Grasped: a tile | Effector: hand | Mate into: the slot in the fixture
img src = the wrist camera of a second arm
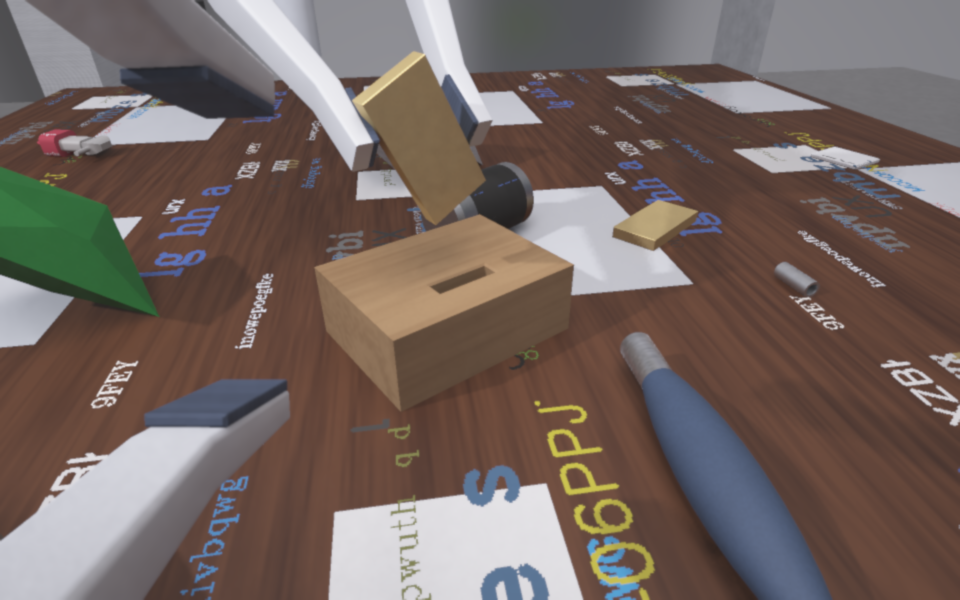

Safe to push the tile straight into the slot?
Not yet. Swing the tile's top 22° right and 17° away from the camera, pivoting on its leading end. Shift the tile 1 mm right and 6 mm towards the camera. Then guide it straight in.
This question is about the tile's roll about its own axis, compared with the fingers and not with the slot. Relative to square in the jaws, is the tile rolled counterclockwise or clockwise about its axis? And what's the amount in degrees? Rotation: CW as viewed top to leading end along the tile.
3° counterclockwise
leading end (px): (456, 200)
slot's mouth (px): (463, 277)
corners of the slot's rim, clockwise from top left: (429, 284), (484, 264), (495, 271), (440, 292)
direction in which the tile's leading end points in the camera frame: [0.37, 0.59, 0.72]
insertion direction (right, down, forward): [0.01, 0.84, 0.54]
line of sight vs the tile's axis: 54°
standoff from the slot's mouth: 22 mm
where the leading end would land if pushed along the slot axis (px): (458, 267)
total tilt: 27°
